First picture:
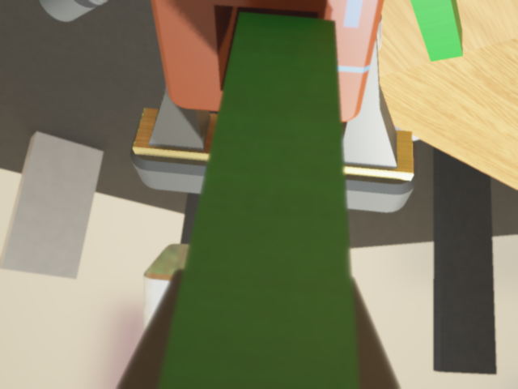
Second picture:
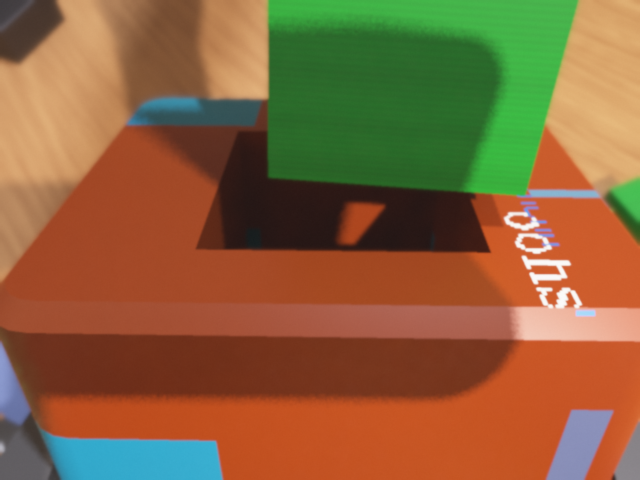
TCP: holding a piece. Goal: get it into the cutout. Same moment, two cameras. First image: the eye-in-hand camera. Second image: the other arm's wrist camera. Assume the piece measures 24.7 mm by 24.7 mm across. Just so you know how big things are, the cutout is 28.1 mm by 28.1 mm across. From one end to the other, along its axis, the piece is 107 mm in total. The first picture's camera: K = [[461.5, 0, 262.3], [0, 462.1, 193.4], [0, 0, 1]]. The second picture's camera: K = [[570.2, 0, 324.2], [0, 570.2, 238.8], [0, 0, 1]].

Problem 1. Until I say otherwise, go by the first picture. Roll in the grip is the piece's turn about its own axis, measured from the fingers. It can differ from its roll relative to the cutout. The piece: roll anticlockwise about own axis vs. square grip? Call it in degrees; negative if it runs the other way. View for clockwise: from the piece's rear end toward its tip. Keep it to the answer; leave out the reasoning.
-2.1
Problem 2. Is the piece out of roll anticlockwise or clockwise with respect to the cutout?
Clockwise
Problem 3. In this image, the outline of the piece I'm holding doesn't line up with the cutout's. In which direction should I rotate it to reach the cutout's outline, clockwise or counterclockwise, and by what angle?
Counterclockwise, 2.3°.
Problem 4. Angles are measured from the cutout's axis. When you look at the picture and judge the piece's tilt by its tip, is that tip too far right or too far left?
The tip is too far left.
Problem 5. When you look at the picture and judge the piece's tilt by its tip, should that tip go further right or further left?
The tip should go further right.
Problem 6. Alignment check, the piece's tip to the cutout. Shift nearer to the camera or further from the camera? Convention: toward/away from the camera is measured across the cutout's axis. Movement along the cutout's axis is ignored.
Further
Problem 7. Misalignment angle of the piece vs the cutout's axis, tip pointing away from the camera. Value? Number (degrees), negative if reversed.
1.5
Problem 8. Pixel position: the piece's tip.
(283, 58)
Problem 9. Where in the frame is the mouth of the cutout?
(265, 55)
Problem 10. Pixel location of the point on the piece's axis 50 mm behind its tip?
(273, 193)
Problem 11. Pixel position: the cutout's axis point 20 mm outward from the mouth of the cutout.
(256, 98)
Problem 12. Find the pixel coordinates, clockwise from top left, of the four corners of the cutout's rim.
(213, 4), (319, 12), (310, 98), (220, 91)
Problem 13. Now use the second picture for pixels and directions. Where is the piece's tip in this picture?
(391, 136)
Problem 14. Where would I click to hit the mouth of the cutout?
(341, 180)
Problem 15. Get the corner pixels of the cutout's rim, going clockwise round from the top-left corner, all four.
(238, 130), (445, 132), (491, 252), (195, 249)
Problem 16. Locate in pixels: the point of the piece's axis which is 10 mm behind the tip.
(402, 47)
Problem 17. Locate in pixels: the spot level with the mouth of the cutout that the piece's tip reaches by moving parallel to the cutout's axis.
(388, 172)
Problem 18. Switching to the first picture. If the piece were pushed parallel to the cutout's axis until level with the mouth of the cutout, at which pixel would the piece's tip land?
(285, 49)
